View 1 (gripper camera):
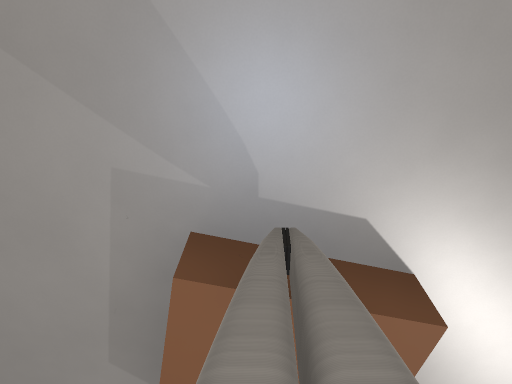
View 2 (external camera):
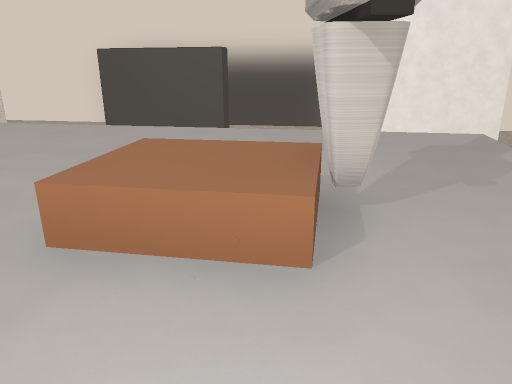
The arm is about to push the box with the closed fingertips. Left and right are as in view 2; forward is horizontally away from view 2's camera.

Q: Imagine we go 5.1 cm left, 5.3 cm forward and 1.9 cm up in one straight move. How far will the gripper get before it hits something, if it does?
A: About 0.6 cm
